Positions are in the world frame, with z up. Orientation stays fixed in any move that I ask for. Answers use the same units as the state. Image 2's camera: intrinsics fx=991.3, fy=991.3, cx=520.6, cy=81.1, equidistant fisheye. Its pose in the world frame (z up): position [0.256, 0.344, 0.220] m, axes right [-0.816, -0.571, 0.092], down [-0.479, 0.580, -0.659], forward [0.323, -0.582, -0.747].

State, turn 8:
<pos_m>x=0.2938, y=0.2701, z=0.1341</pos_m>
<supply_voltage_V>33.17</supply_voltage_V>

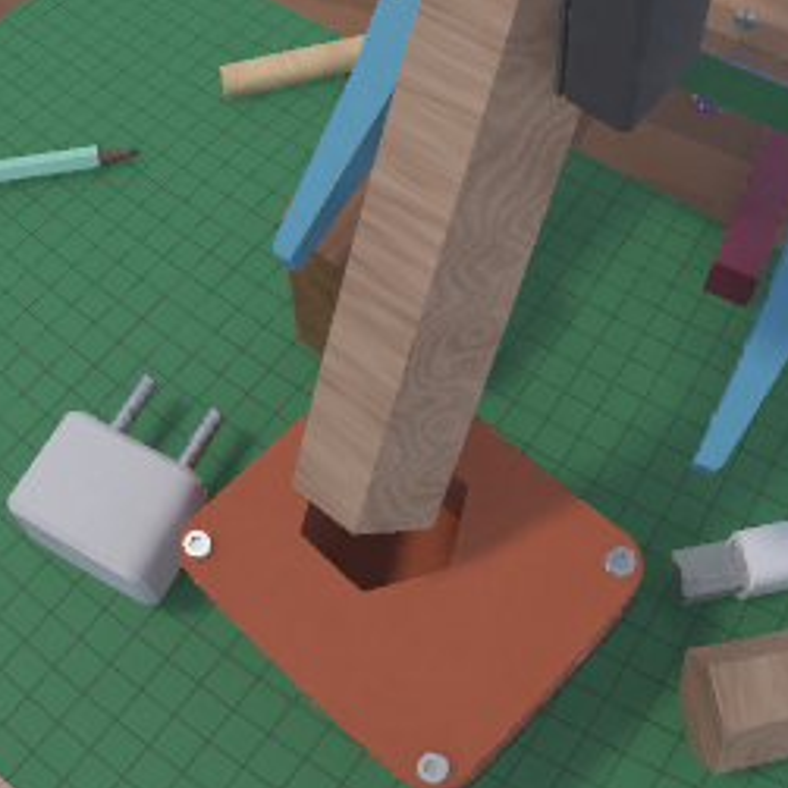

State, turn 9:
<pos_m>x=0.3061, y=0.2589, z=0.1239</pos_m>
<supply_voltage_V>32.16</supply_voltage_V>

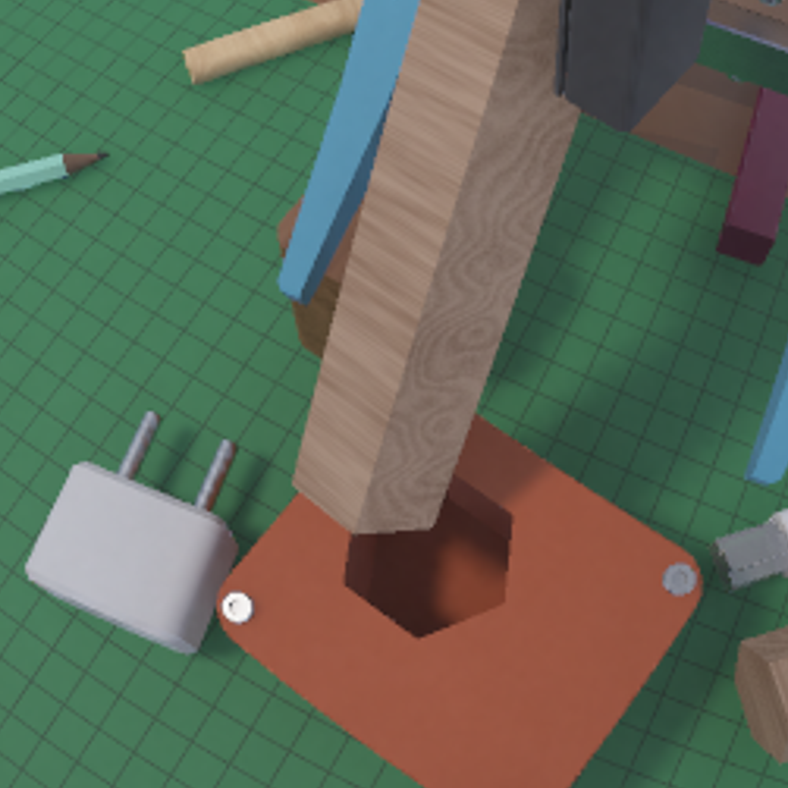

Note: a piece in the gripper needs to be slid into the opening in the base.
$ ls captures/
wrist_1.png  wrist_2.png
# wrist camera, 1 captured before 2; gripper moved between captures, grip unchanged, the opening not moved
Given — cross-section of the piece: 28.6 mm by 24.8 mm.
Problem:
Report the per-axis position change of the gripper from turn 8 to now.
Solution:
x=0.0123, y=-0.0112, z=-0.0102
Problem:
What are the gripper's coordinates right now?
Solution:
x=0.3061, y=0.2589, z=0.1239
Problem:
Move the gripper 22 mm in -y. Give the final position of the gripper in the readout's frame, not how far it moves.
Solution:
x=0.3061, y=0.2369, z=0.1239
